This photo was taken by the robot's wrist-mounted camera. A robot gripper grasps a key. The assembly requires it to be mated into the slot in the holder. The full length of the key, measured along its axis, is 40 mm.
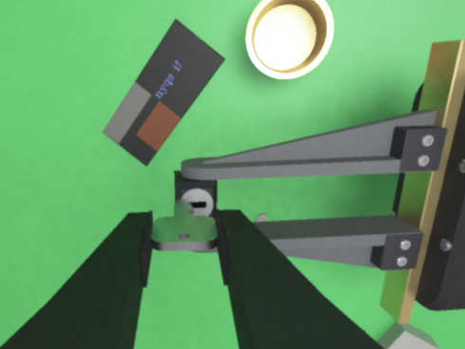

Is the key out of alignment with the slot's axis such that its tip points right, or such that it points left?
right
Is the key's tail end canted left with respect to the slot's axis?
yes
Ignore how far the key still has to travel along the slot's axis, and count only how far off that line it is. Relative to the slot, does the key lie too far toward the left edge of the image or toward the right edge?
It lies too far toward the left edge.
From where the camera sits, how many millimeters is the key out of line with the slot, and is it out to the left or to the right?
4.4 mm, to the left
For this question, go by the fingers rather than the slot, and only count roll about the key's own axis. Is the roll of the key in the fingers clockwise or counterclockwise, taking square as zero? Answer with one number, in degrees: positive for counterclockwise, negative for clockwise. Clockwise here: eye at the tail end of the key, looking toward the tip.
0
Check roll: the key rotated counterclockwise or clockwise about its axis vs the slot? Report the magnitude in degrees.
0 deg
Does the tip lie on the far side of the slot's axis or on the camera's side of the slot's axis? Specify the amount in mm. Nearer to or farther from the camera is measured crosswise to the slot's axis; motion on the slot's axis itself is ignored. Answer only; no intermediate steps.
3.1 mm to the camera's side
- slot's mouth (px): [196, 204]
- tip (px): [183, 201]
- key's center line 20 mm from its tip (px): [184, 220]
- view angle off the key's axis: 20 deg
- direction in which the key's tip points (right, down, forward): [0.04, -0.38, 0.93]
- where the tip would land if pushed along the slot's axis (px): [183, 200]
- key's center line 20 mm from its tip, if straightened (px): [187, 219]
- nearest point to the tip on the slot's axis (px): [196, 205]
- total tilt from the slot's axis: 4 deg
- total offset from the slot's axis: 5.4 mm
